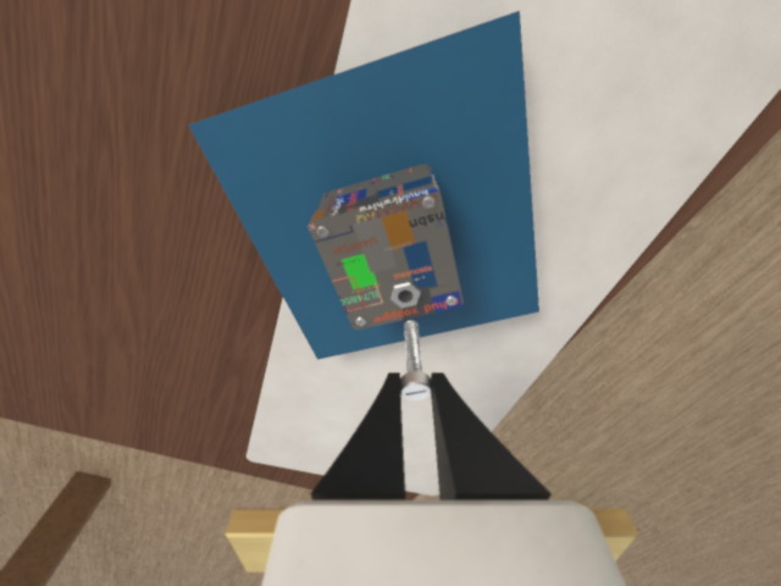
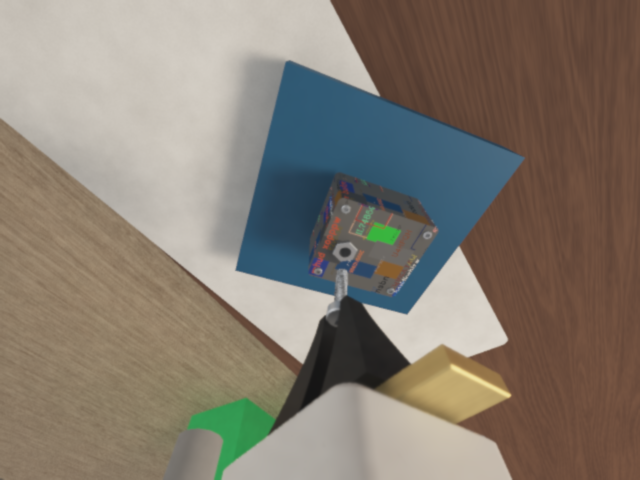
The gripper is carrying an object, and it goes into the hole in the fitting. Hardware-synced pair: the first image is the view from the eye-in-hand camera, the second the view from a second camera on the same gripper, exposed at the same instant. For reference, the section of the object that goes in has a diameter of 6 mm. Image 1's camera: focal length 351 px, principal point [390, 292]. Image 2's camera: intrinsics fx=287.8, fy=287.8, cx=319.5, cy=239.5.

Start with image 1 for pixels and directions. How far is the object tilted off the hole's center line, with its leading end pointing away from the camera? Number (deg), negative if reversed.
-7
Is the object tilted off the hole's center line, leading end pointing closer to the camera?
Yes
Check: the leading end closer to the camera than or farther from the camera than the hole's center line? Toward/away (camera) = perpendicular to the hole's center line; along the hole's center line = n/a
Farther
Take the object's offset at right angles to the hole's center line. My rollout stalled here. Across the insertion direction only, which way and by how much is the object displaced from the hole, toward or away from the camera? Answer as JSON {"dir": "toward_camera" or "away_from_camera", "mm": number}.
{"dir": "away_from_camera", "mm": 2.4}
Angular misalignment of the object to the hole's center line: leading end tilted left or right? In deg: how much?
0 deg
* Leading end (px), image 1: [411, 325]
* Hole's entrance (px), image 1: [405, 296]
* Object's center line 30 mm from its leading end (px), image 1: [415, 384]
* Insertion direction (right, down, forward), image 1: [0.00, -0.55, 0.83]
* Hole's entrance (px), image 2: [345, 252]
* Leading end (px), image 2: [342, 273]
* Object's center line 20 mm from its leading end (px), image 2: [340, 298]
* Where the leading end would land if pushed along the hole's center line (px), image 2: [340, 252]
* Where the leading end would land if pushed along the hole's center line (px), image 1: [409, 300]
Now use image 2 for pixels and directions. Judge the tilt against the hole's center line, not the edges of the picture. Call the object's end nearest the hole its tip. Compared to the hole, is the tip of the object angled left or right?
Right.
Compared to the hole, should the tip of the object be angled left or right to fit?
Left.
